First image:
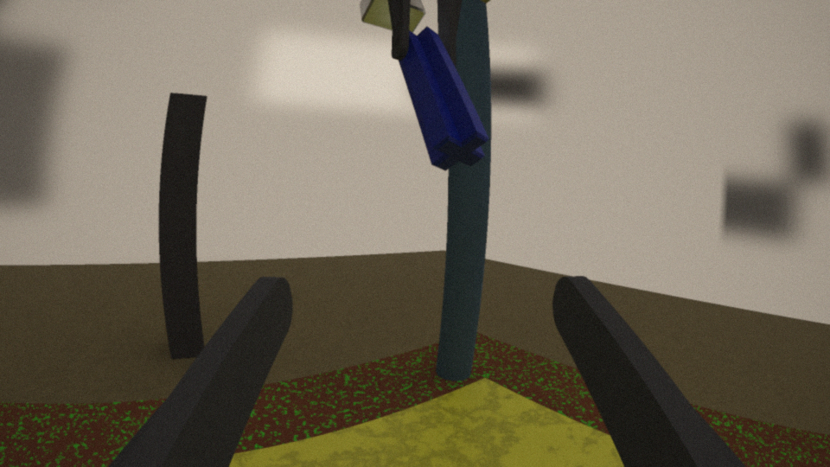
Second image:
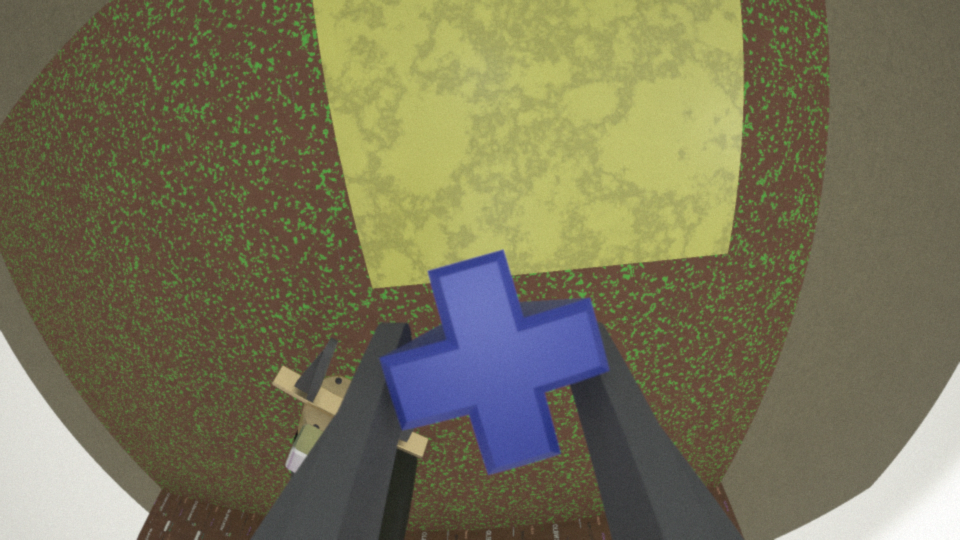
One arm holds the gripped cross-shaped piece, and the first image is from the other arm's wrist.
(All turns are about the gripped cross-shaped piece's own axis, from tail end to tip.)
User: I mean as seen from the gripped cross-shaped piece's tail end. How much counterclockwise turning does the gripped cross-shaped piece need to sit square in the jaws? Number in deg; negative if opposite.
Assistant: -16
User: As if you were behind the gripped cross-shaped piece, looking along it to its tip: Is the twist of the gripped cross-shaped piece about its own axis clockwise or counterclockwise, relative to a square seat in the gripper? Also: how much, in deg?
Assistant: 16° counterclockwise
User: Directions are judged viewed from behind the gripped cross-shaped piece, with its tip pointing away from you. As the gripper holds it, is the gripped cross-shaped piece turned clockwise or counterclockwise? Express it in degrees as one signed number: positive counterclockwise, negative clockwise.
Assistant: 16
